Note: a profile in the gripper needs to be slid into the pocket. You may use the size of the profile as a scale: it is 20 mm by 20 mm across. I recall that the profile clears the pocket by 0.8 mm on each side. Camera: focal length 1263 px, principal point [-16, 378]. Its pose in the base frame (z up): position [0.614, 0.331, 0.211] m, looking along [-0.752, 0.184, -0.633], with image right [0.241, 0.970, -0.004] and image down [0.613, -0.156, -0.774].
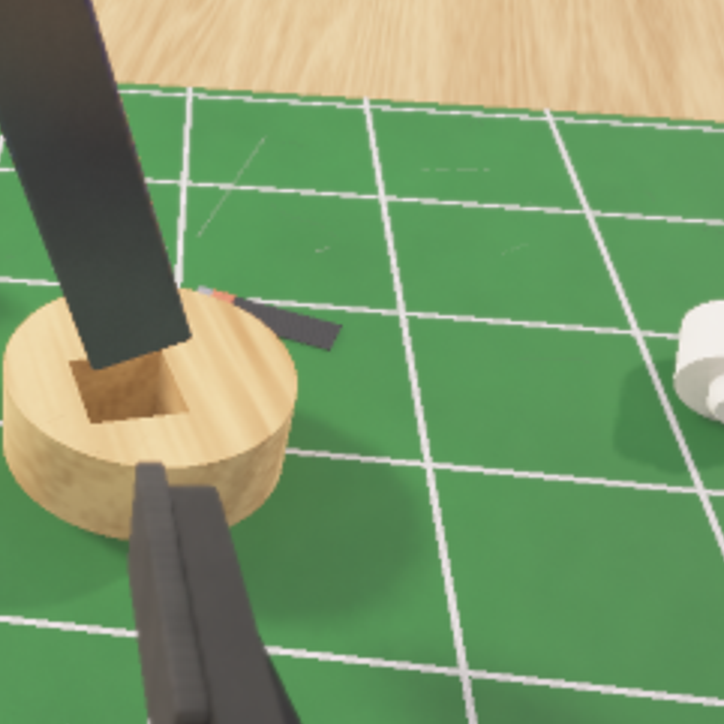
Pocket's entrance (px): [127, 386]
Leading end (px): [132, 322]
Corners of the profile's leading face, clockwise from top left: [74, 307], [170, 275], [193, 339], [91, 372]
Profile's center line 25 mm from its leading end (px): [98, 223]
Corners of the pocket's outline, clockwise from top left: [67, 360], [161, 350], [190, 412], [90, 424]
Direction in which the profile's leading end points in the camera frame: [0.32, 0.69, 0.65]
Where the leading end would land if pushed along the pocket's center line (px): [123, 429]
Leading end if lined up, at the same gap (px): [136, 281]
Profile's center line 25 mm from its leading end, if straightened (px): [141, 212]
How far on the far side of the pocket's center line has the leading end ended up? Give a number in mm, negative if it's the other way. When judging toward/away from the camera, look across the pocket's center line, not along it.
-14.2
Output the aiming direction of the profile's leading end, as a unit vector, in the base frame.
[0.01, 0.32, -0.95]
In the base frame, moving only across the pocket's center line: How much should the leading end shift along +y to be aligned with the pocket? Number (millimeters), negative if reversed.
5.5
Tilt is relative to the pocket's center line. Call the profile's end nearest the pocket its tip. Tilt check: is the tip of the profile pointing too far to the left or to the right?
right
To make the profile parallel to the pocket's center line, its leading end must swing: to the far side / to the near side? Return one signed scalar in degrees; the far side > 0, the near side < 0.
-7
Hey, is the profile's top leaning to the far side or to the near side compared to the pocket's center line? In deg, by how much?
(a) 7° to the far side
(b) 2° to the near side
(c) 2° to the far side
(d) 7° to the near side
d
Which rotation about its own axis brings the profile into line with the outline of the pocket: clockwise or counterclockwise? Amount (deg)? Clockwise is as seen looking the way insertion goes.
4° counterclockwise
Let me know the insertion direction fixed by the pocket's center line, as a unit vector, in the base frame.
[0.00, 0.00, -1.00]
